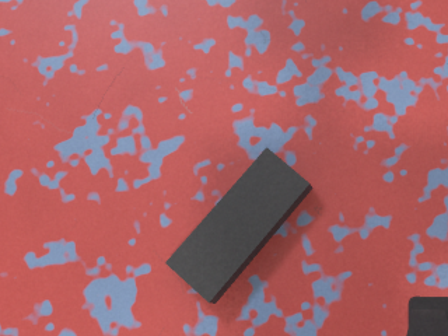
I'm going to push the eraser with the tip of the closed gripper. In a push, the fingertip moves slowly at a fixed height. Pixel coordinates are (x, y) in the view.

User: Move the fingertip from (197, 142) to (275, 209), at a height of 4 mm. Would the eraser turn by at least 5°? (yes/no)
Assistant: yes
